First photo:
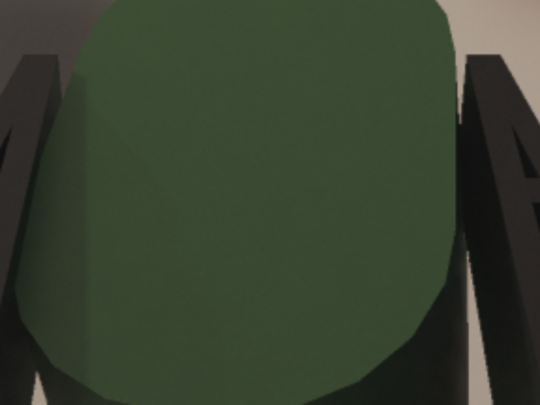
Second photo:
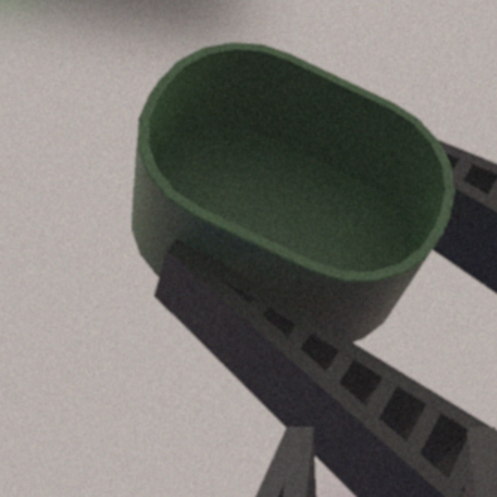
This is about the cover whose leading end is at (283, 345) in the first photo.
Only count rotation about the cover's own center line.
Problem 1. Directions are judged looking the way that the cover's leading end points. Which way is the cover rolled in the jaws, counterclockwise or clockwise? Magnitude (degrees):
clockwise, 8°
